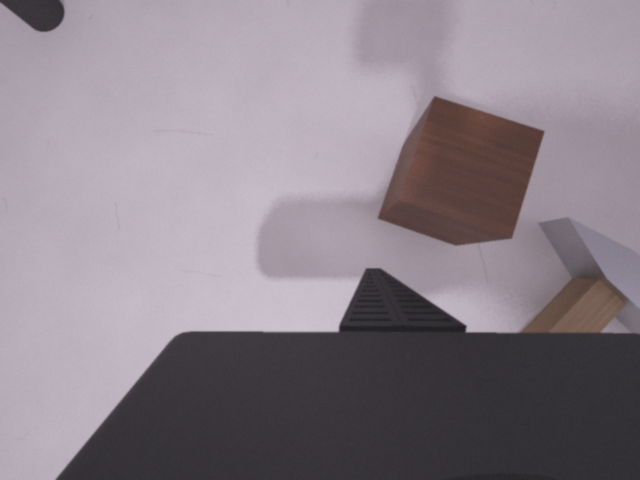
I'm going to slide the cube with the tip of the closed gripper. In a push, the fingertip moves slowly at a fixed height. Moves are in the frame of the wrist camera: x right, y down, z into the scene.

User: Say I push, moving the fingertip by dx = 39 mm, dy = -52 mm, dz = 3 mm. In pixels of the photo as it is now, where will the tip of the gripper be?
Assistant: [439, 191]

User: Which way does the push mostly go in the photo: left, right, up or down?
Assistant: up

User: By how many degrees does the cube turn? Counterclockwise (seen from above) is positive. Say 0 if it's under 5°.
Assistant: 0

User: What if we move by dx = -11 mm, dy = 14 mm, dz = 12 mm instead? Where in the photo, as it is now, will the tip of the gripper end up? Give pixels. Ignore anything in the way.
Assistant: [350, 301]

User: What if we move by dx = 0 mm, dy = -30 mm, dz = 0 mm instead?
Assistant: [372, 229]

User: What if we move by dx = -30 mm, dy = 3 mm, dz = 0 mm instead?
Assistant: [320, 287]

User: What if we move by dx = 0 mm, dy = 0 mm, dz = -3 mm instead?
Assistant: [373, 283]
